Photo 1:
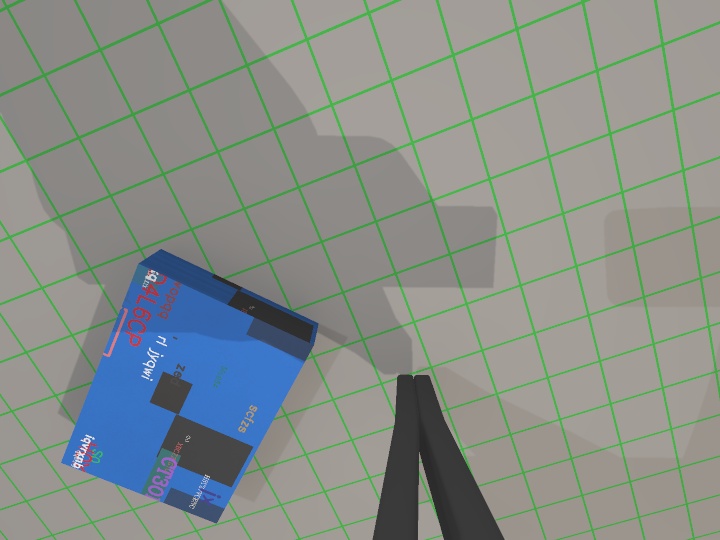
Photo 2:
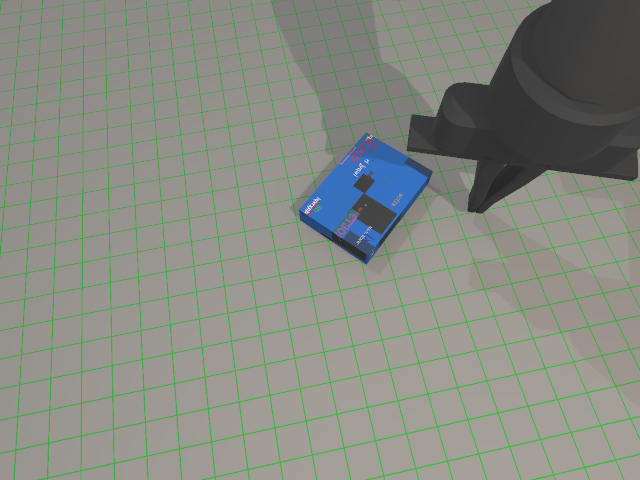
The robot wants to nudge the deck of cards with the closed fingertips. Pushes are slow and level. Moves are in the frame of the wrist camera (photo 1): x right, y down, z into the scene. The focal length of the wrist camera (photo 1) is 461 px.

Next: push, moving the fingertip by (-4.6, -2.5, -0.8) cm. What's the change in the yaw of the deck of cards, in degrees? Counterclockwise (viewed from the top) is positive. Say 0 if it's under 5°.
16

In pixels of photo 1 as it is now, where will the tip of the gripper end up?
(277, 321)

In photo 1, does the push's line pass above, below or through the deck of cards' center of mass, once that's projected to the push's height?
Above it

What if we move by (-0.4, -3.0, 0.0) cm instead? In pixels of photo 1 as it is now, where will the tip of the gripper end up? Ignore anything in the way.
(401, 304)
